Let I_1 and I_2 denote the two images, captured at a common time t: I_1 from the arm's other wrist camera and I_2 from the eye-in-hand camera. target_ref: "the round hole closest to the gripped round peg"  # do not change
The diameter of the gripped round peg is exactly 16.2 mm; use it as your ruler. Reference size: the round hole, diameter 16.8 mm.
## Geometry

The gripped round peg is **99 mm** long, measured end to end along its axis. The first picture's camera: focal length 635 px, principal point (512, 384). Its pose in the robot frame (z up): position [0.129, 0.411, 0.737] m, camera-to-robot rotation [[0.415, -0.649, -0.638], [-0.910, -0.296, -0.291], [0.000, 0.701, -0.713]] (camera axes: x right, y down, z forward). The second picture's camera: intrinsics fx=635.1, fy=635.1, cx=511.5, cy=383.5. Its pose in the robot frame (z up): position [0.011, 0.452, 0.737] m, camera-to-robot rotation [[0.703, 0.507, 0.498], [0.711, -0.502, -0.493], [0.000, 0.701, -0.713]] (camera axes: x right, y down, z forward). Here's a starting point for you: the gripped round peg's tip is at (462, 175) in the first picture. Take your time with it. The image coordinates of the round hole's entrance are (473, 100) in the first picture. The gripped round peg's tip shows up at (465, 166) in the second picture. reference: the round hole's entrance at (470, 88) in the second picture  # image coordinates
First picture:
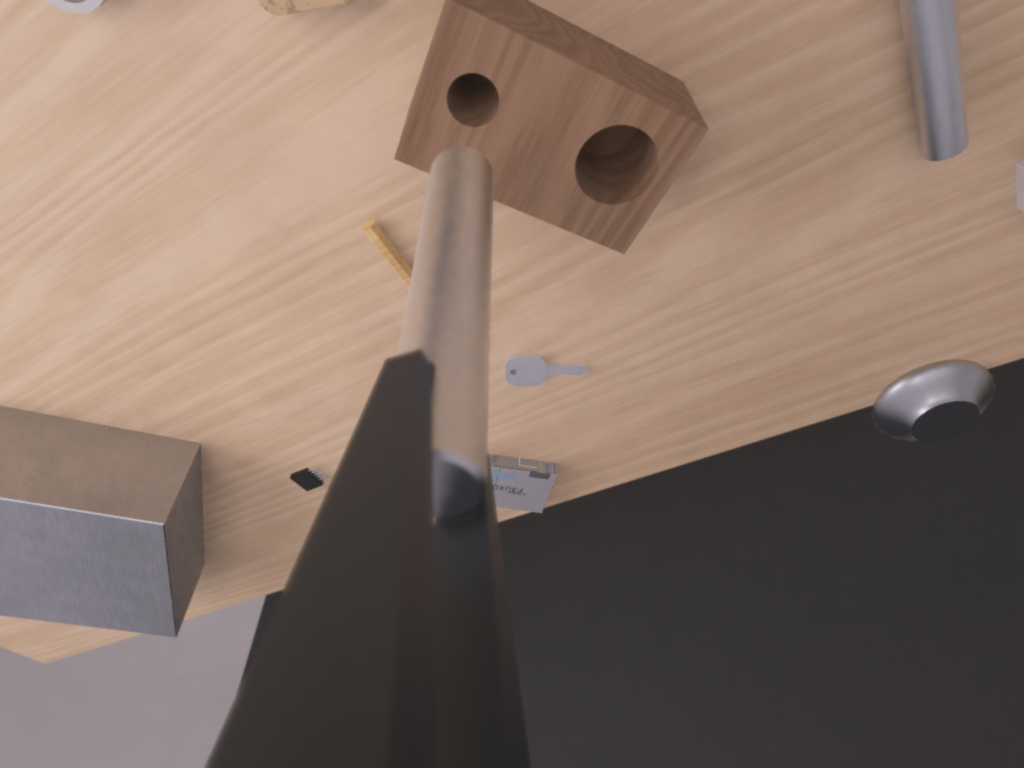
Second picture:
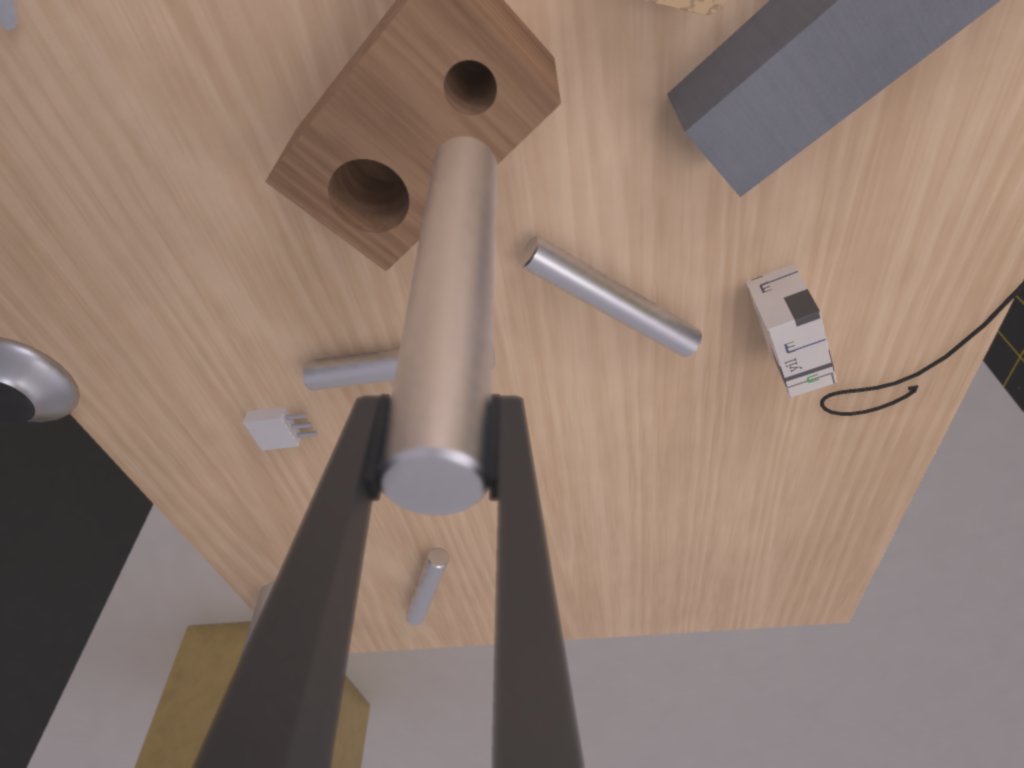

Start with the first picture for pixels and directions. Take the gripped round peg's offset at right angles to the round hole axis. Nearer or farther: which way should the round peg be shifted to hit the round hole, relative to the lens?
Farther
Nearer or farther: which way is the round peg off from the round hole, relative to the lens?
Nearer
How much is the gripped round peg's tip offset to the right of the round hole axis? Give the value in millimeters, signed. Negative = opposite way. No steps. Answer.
-0.5
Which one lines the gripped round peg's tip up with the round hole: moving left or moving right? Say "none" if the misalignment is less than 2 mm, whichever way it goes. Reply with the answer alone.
none
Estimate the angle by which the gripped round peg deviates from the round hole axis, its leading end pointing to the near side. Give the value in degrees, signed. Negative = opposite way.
-0.6
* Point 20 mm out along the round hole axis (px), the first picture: (470, 126)
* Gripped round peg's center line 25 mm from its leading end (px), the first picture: (457, 225)
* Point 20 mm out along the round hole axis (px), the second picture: (467, 113)
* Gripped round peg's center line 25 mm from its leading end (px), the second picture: (460, 217)
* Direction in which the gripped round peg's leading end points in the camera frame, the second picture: [0.00, -0.71, 0.70]
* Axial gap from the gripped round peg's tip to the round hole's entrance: 53.2 mm
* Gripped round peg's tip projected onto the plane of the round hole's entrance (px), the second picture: (474, 88)
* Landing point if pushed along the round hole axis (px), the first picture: (471, 96)
